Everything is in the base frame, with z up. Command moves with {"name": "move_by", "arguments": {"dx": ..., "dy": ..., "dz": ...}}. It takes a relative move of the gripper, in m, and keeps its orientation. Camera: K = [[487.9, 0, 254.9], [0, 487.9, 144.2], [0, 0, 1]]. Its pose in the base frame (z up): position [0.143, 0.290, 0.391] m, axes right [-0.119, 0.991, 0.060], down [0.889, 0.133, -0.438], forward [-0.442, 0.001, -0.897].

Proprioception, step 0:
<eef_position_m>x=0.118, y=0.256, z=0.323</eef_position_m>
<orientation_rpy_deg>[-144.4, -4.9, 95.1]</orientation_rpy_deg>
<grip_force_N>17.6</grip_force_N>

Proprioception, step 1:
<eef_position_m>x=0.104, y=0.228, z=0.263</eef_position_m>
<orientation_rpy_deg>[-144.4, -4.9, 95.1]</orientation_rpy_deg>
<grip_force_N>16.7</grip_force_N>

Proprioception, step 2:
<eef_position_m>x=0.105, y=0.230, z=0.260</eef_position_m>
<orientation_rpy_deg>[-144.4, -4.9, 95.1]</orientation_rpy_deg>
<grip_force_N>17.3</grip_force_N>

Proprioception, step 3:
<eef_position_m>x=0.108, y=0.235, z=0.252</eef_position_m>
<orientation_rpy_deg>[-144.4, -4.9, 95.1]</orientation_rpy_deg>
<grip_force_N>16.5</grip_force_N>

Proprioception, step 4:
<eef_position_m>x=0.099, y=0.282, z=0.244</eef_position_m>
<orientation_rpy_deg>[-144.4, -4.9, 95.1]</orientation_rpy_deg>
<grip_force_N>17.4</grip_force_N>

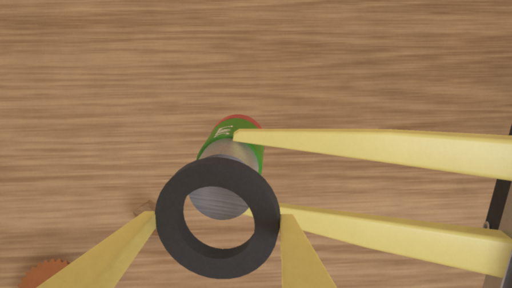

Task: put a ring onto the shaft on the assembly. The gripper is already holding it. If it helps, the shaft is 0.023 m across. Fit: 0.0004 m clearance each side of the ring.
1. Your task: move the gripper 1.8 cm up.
{"name": "move_by", "arguments": {"dx": 0.000, "dy": 0.000, "dz": 0.018}}

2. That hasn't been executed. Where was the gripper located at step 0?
x=0.118, y=0.256, z=0.323

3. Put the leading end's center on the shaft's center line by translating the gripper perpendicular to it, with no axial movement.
{"name": "move_by", "arguments": {"dx": -0.004, "dy": -0.001, "dz": 0.003}}
